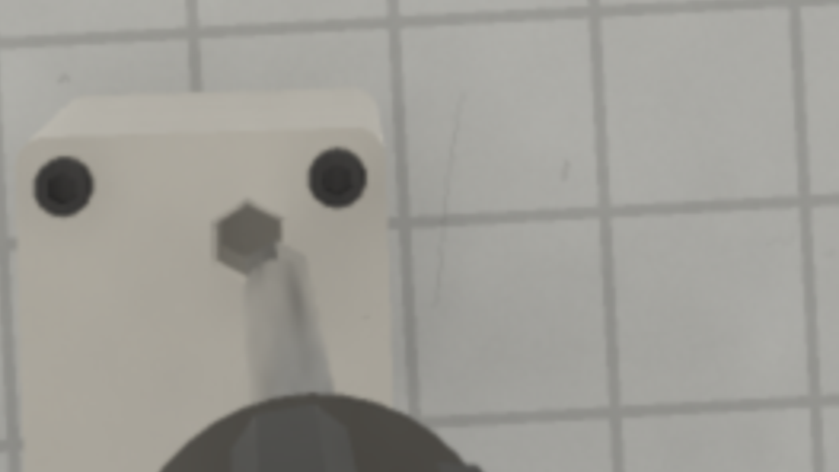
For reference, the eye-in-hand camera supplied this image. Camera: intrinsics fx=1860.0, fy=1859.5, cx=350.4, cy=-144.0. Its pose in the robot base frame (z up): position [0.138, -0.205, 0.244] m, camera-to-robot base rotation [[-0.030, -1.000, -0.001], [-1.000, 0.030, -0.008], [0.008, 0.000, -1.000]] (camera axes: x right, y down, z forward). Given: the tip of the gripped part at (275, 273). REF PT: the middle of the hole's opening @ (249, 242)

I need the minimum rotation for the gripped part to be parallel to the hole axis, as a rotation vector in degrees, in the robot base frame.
[-3, 1, 0]
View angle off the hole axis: 12°
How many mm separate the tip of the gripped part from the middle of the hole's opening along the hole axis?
Hard to tell when looking along the axis: about 0 to 21 mm. A side view would settle it.
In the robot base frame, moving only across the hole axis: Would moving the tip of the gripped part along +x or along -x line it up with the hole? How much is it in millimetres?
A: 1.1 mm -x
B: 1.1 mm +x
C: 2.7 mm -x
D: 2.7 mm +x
D
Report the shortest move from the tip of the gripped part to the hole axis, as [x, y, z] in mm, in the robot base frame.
[2.7, 3.1, 0.0]
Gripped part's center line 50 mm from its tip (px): (292, 412)
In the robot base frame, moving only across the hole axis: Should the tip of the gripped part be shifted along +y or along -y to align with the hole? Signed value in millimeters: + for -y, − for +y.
-3.1
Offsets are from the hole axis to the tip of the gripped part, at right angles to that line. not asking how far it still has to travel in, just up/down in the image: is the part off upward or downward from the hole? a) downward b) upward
a
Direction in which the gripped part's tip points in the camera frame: [-0.07, -0.01, 1.00]
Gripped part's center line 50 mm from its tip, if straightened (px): (256, 408)
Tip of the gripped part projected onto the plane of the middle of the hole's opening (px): (277, 265)
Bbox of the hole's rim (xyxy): [215, 206, 282, 277]
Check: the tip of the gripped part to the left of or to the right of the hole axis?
Right
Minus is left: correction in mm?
-3.1 mm
